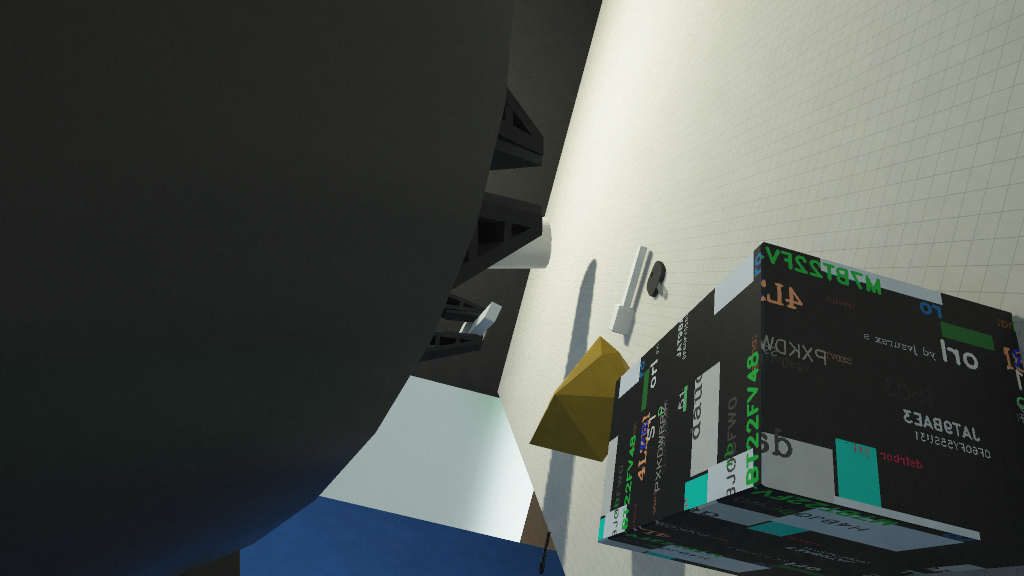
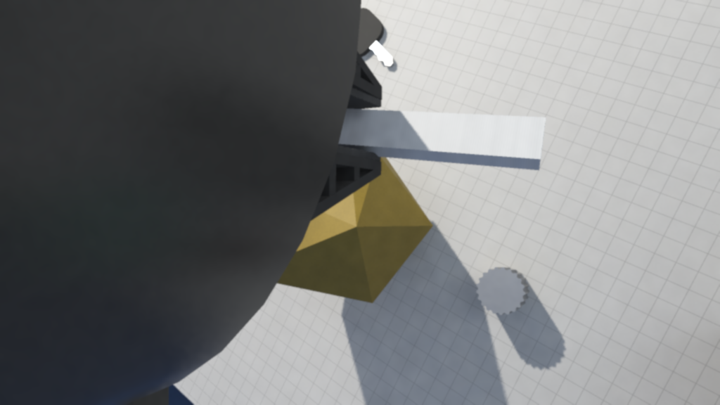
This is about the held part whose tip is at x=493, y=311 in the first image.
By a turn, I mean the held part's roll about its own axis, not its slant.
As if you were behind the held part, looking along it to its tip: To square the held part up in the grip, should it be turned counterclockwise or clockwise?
clockwise
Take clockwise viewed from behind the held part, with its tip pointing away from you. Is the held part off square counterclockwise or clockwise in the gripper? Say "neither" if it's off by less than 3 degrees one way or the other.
counterclockwise
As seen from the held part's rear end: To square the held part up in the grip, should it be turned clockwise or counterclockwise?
clockwise
